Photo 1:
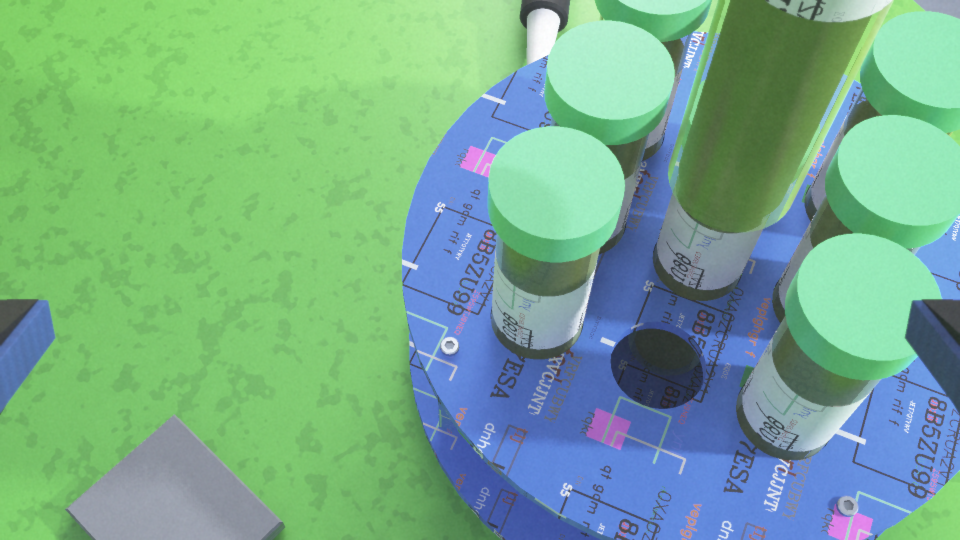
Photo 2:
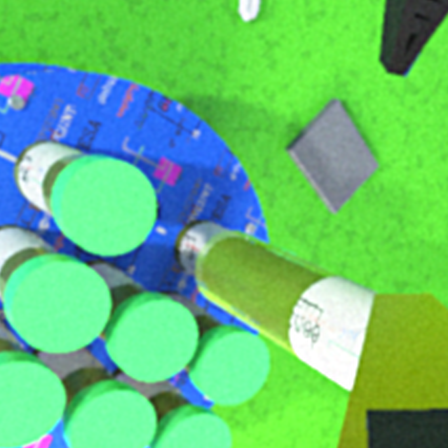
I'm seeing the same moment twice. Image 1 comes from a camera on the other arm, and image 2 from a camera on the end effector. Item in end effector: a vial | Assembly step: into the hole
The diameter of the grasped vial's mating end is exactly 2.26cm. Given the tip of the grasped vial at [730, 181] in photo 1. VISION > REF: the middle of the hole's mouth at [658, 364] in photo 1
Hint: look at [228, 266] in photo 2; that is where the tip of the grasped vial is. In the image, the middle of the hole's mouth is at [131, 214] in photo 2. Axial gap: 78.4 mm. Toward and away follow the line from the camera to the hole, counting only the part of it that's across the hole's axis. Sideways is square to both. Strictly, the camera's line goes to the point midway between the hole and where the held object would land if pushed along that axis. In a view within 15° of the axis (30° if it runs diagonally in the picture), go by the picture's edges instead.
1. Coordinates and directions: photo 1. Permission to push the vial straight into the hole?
Yes. It's lined up and straight, so push it straight in.
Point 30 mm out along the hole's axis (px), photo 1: [680, 307]
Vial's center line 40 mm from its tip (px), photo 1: [791, 26]
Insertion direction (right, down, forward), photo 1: [-0.02, 0.49, 0.87]
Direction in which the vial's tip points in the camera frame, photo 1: [-0.02, 0.49, 0.87]
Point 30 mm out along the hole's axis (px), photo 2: [163, 231]
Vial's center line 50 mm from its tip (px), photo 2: [322, 317]
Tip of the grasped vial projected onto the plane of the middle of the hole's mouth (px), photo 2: [131, 214]
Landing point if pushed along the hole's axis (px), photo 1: [658, 364]
